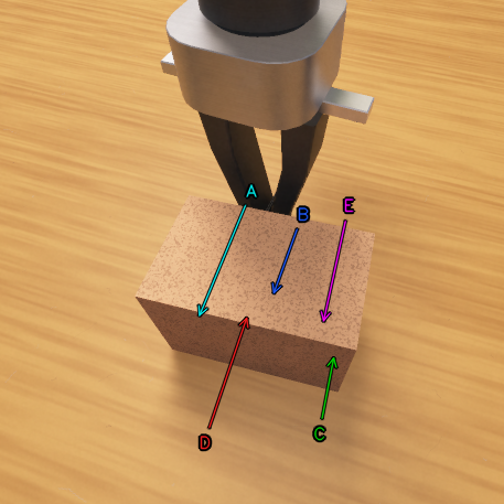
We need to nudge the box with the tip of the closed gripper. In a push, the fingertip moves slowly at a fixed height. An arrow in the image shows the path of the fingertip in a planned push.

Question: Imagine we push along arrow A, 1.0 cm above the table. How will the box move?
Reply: It slides, and turns counterclockwise by about 45° (seen from above).
